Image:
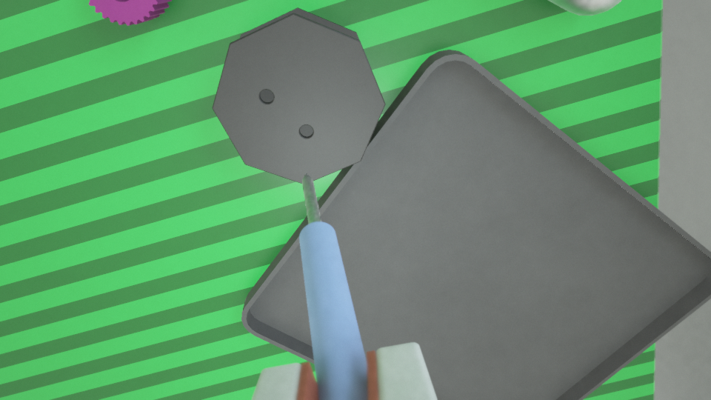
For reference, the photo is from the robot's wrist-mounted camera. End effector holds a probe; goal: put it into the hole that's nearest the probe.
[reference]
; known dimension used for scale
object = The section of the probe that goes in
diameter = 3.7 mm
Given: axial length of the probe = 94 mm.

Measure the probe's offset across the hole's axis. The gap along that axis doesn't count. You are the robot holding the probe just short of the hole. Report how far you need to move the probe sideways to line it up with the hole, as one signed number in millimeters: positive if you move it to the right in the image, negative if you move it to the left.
-1.7 mm
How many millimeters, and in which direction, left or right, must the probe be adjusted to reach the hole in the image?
1.7 mm, left
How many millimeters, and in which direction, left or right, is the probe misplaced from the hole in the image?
1.7 mm, right
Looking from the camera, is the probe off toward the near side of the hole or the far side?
Far side
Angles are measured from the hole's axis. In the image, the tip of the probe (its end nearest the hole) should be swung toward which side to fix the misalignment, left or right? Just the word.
right
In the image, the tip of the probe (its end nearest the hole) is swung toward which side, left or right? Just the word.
left
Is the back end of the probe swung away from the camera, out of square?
Yes
